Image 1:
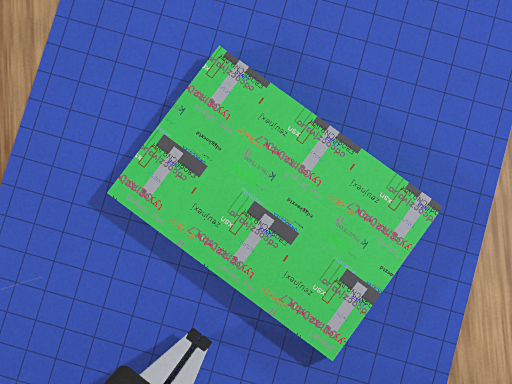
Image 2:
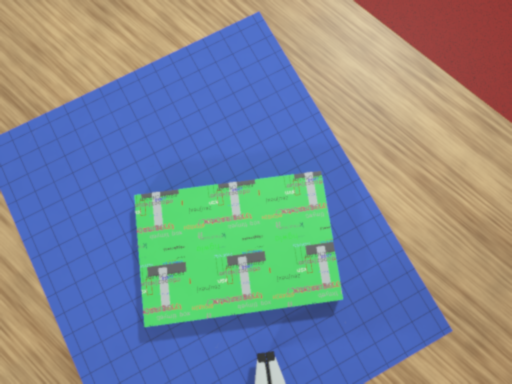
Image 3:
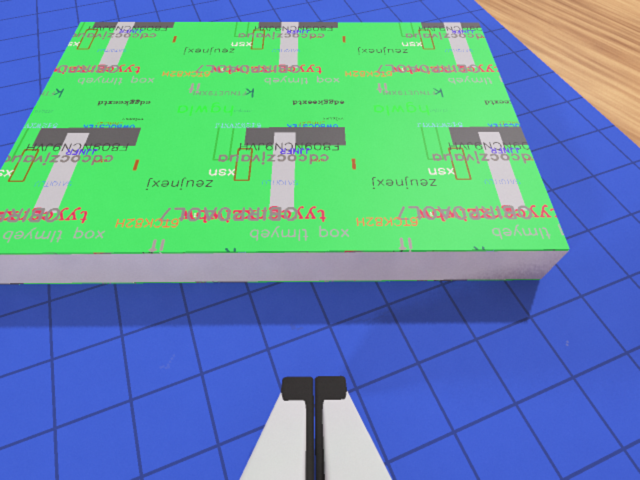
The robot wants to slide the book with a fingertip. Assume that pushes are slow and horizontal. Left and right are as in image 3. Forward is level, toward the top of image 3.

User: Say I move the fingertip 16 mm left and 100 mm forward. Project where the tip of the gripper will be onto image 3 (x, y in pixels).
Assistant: (276, 136)

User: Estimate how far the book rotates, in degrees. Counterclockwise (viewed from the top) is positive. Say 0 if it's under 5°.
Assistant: 0
